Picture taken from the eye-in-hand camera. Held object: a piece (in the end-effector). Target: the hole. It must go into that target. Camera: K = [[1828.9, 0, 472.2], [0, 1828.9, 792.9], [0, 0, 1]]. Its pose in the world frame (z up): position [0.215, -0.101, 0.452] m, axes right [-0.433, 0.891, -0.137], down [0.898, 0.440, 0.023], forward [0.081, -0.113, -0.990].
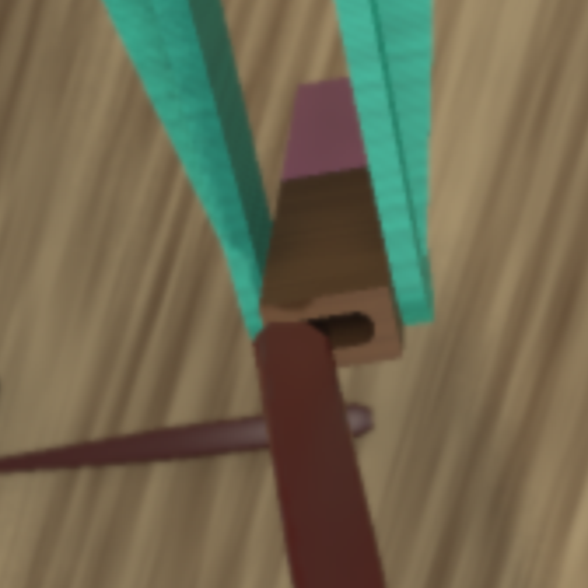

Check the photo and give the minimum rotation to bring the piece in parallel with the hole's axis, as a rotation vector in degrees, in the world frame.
[6, 3, -6]
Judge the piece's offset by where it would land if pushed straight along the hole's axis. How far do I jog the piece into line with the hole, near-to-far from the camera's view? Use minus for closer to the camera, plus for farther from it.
+1 mm
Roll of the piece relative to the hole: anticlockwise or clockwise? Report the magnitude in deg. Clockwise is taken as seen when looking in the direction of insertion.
Clockwise, 17 degrees
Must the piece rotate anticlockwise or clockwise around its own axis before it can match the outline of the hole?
Anticlockwise
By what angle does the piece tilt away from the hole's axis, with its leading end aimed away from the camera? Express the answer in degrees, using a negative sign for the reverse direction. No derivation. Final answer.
3
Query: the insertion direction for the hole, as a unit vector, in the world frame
[-0.52, -0.38, -0.76]
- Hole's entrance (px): (331, 332)
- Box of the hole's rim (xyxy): [287, 312, 375, 353]
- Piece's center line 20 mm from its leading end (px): (305, 412)
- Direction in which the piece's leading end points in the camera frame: [-0.16, -0.63, 0.76]
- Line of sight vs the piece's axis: 25 degrees
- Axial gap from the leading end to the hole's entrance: 4 mm
